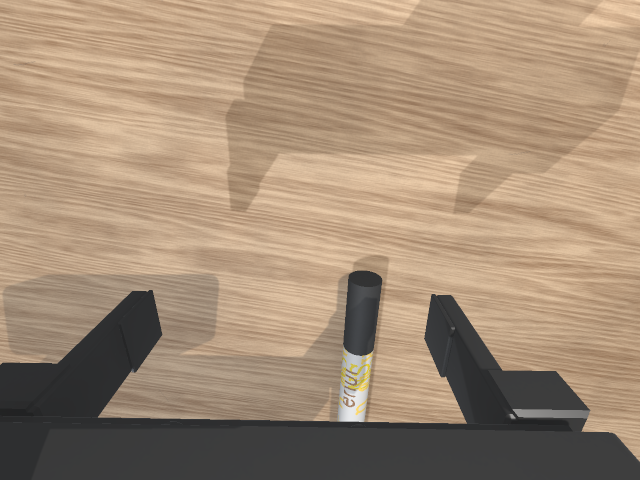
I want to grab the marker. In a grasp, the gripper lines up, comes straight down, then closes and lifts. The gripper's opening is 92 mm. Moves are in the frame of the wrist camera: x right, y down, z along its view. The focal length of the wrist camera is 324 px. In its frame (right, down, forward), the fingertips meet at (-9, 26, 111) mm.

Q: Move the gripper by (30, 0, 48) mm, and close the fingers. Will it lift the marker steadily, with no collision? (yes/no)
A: yes

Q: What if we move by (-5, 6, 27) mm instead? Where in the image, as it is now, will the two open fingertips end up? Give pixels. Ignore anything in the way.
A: (178, 314) and (395, 317)

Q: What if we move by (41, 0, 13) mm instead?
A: (282, 305) and (523, 308)
